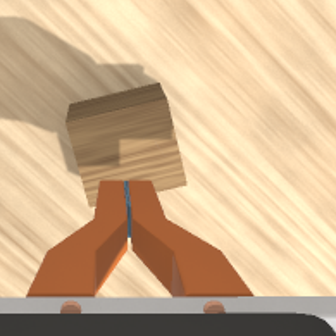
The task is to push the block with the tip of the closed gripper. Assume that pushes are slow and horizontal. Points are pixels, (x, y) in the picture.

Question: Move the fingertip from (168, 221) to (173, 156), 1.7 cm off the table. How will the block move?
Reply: It slides, and turns counterclockwise by about 25° (seen from above).
